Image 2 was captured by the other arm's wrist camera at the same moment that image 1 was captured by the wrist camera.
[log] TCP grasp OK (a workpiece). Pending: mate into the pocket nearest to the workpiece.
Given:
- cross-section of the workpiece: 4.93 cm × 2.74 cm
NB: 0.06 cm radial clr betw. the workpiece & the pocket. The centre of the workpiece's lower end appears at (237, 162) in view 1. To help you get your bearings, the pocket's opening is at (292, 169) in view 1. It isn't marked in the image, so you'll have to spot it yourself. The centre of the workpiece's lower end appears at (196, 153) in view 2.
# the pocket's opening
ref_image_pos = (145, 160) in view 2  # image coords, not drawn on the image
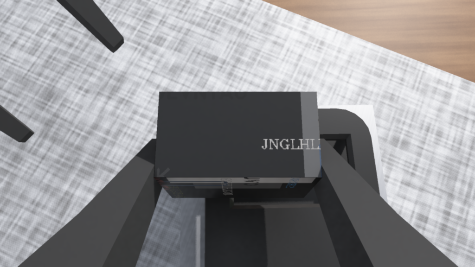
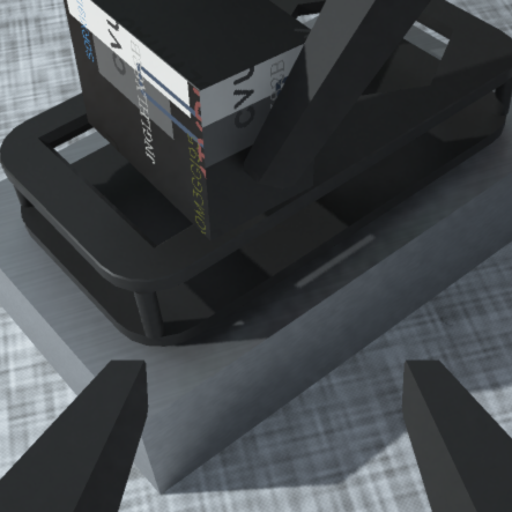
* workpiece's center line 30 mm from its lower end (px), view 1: (237, 139)
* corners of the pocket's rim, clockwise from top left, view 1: (232, 139), (347, 137), (355, 202), (233, 204)
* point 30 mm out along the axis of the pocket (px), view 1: (304, 147)
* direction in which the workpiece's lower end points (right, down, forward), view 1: [0.00, 0.32, 0.95]
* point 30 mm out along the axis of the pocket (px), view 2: (123, 57)
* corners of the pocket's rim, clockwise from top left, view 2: (46, 138), (136, 92), (251, 184), (156, 240)
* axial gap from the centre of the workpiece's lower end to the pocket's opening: 16.1 mm
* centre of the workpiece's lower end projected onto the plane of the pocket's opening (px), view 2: (204, 206)
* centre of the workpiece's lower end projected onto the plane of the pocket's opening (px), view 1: (236, 173)

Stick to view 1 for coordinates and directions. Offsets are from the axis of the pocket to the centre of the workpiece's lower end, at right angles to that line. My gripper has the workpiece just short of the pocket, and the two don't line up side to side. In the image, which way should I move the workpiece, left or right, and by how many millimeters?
Right, 21.8 mm

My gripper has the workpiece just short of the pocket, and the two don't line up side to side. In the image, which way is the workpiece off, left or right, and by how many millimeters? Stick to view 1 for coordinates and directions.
Left, 21.8 mm

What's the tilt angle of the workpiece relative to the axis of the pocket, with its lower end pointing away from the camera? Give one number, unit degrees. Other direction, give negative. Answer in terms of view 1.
3

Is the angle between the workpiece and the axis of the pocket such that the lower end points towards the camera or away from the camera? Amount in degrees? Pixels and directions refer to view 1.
away, 3°

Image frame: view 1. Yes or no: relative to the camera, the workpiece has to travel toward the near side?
No

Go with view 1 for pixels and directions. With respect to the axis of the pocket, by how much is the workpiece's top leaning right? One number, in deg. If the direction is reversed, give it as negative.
-1
